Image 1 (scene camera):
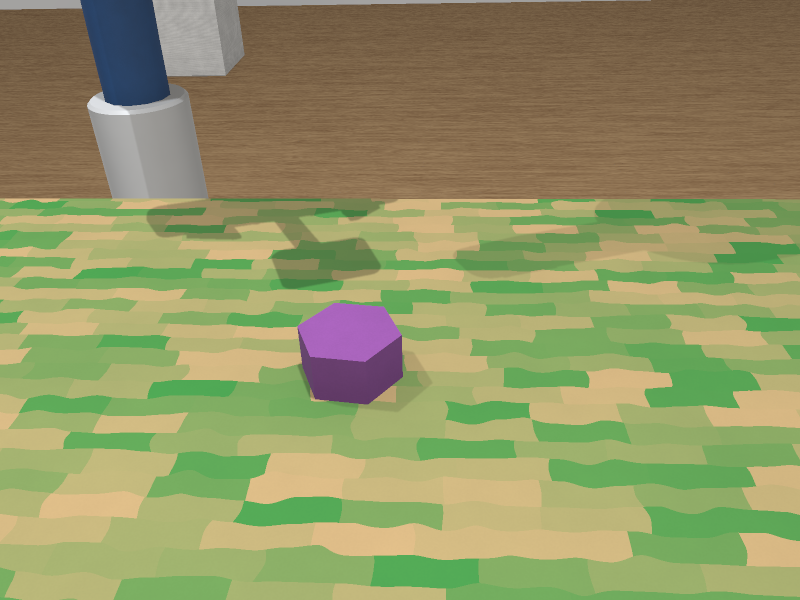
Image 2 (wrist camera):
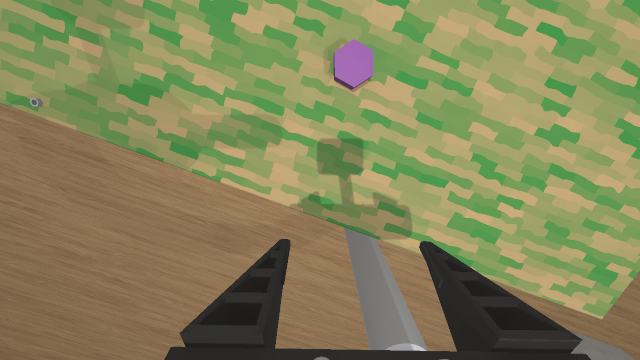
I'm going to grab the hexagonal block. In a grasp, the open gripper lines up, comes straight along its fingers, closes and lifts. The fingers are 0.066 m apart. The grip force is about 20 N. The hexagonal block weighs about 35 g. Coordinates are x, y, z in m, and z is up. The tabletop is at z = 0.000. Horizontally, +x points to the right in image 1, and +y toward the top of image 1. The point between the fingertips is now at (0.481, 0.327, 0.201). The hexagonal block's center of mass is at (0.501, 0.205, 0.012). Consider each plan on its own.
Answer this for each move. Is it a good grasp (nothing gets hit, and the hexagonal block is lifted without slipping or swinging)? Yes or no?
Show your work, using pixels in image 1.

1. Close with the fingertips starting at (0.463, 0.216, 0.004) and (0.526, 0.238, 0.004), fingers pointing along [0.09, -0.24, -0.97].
Open fingertips: (275, 352) and (402, 323)
Their height above the table: 0.004 m
Way in: clear.
The fingers overlap it by 0.013 m from their tips.
They meet a corner or a slope.
That's too steep for friction to hold.
Answer: No

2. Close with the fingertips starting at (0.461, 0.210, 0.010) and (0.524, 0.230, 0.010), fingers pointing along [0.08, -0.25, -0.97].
Open fingertips: (266, 351) and (398, 324)
Their height above the table: 0.010 m
Way in: clear.
The fingers overlap it by 0.016 m from their tips.
They meet a corner or a slope.
That's too steep for friction to hold.
Answer: No

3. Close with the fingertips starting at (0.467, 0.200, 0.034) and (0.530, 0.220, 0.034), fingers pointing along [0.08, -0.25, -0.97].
Open fingertips: (269, 321) and (410, 294)
Their height above the table: 0.034 m
Way in: clear.
Between the pads: nothing. They close 0.009 m short of it.
Answer: No

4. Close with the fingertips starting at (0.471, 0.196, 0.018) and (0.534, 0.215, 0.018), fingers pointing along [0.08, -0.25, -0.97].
Open fingertips: (281, 356) and (419, 328)
Their height above the table: 0.018 m
Way in: clear.
The fingers overlap it by 0.008 m from their tips.
Width at the pads: 0.042 m
Once gripped, the pads press on it head-on.
Weight: about 35 g
Center of mass: (350, 351)
The pads can hold that.
Answer: Yes

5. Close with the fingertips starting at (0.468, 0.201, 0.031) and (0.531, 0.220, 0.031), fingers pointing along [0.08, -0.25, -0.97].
Open fingertips: (274, 326) and (414, 299)
Their height above the table: 0.031 m
Way in: clear.
Between the pads: nothing. They close 0.006 m short of it.
Answer: No
